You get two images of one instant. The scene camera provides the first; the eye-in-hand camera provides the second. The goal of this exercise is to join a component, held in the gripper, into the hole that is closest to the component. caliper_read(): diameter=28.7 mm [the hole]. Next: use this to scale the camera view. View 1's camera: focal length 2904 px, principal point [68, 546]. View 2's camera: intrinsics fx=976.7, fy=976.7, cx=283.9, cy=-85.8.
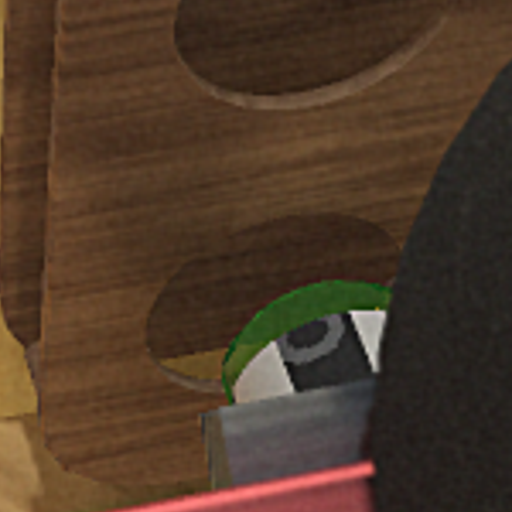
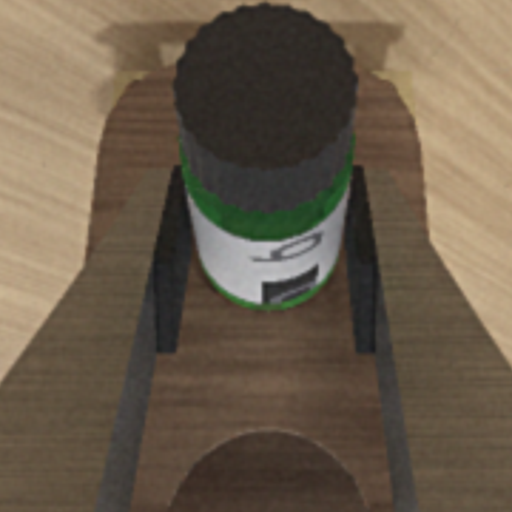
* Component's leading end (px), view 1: [312, 336]
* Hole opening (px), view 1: [275, 306]
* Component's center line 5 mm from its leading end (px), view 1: [327, 373]
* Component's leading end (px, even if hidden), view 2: [269, 241]
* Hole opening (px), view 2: [270, 218]
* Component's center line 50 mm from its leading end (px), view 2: [265, 84]
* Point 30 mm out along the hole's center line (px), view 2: [268, 138]
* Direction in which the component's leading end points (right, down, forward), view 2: [-0.01, 0.60, 0.80]
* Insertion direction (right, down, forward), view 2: [0.00, 0.61, 0.79]
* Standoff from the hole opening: 10.2 mm
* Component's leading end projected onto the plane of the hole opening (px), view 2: [269, 263]
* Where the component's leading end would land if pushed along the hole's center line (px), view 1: [282, 261]

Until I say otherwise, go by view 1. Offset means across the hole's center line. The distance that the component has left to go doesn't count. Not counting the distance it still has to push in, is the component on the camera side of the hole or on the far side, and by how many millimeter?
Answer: On the camera side, 6.7 mm.

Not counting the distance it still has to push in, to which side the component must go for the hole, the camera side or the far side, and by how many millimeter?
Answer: To the far side, 6.7 mm.

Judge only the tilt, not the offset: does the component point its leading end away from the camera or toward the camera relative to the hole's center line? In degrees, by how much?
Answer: Away, 1 degree
